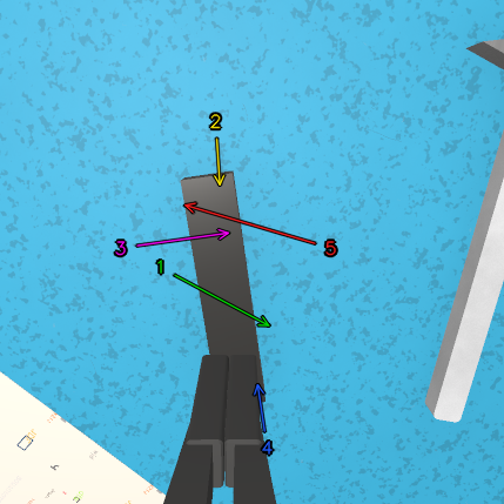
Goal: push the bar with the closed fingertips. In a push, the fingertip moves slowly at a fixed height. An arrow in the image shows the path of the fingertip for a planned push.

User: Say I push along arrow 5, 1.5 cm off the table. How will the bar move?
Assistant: It slides, and turns counterclockwise by about 25° (seen from above).
